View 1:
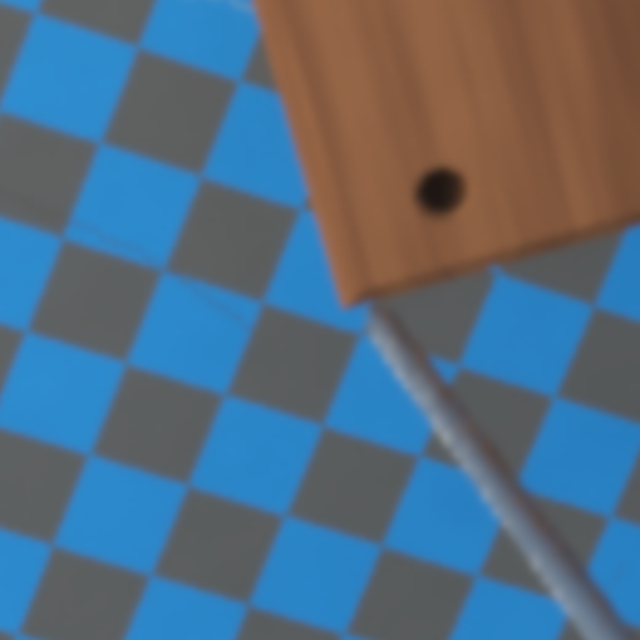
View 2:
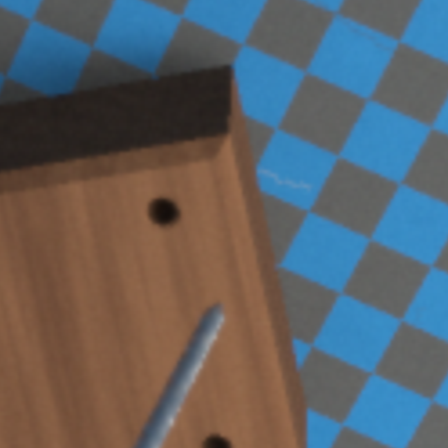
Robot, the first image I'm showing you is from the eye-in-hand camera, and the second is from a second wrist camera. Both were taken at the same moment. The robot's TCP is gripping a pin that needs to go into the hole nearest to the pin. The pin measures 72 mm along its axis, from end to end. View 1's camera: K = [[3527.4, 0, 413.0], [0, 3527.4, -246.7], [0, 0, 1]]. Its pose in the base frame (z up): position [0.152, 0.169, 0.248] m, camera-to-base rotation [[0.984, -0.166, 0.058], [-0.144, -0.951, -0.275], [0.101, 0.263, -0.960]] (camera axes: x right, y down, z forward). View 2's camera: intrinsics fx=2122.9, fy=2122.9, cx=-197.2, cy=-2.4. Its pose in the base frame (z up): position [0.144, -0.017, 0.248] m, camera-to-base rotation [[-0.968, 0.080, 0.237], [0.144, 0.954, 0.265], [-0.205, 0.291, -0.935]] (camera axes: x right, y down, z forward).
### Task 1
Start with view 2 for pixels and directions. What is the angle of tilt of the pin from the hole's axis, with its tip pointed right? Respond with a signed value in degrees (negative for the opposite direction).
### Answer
11
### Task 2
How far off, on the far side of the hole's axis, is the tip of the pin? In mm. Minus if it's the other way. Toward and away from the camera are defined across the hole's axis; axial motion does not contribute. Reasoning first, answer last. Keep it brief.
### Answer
View 2: tip at (219, 303), hole at (161, 213)
View 1: tip at (370, 307), hole at (444, 193)
Let g be the gap along the axis, d the offset away from view 2's camera, and s the offset to the right in view 2
s ≈ 6.9 mm
In view 2 it looks 8.3 mm out along the axis: 0.39 g + 0.92 d - 0.03 s = 8.3
In view 1 it looks 5.5 mm out along the axis: 0.39 g - 0.88 d - 0.26 s = 5.5
Solving: g = 20.2 mm, d = 0.7 mm
=> 0.7
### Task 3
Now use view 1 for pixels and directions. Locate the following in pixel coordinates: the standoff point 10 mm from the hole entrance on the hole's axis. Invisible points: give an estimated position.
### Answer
(460, 252)
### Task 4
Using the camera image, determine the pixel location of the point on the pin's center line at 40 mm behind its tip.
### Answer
(583, 600)
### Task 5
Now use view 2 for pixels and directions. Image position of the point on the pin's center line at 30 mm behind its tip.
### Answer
(147, 444)
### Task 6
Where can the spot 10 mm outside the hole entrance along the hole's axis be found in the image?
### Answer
(157, 249)
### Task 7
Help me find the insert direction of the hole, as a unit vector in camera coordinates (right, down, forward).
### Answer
[0.21, -0.29, 0.93]
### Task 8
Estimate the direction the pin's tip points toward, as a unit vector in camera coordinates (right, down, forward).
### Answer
[0.39, -0.29, 0.87]
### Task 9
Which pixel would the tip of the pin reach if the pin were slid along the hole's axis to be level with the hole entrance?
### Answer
(223, 226)
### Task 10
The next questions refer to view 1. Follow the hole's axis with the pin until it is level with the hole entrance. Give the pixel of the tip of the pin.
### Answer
(343, 184)
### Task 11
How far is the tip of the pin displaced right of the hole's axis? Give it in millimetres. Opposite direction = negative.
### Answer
-6.5
